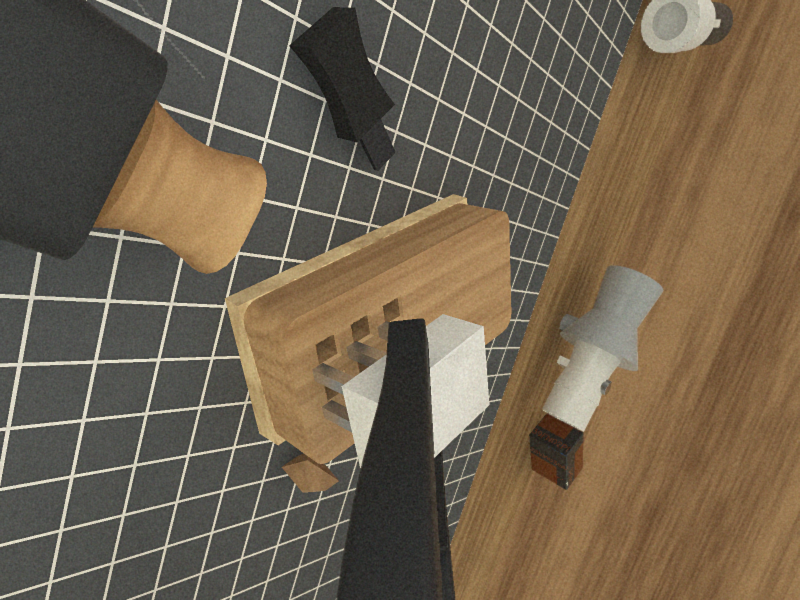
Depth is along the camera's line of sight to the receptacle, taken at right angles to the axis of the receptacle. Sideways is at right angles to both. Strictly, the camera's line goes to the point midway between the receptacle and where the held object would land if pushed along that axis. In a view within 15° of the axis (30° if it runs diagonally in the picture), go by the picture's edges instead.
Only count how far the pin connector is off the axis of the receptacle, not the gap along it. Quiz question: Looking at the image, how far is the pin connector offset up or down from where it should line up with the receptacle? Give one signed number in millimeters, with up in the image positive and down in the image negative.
-6 mm
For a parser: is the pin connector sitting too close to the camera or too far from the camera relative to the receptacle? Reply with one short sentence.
It is too close to the camera.
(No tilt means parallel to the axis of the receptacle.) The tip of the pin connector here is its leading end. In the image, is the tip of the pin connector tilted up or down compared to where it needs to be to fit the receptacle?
down
